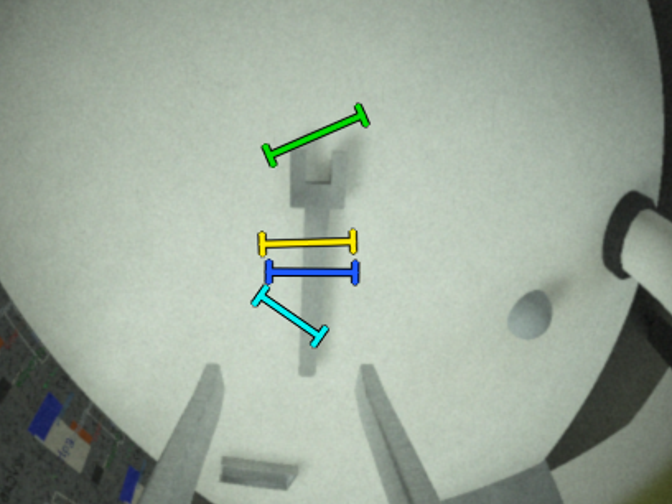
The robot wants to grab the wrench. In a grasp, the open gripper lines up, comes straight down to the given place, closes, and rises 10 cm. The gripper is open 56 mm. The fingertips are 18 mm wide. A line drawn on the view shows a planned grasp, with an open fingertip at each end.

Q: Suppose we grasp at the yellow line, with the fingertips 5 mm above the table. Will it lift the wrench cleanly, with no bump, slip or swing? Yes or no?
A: Yes
